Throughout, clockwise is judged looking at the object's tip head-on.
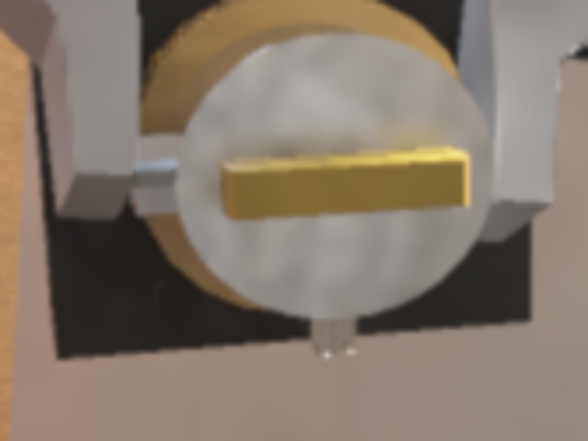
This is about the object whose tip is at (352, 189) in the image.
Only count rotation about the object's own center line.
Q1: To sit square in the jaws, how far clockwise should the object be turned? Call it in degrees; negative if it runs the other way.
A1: 7.7

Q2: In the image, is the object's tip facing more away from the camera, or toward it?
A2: toward
